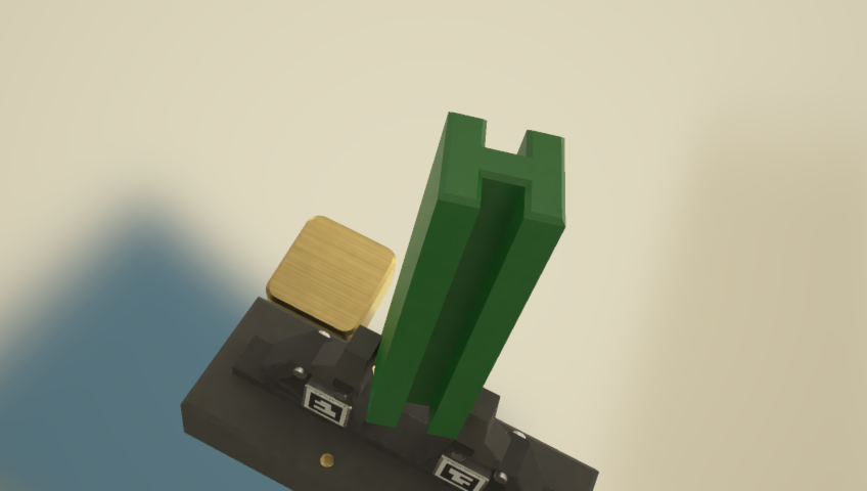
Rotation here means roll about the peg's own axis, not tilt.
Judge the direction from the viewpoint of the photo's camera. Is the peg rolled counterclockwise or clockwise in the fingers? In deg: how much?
counterclockwise, 18°
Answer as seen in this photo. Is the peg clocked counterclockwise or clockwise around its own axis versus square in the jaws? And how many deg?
counterclockwise, 18°
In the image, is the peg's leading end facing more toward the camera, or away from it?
toward
